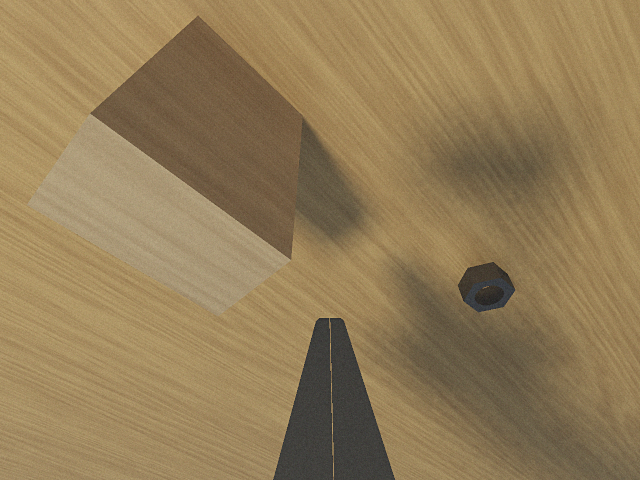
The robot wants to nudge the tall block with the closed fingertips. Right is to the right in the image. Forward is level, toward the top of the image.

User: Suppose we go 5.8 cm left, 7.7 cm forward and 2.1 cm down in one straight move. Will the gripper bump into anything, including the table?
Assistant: Yes
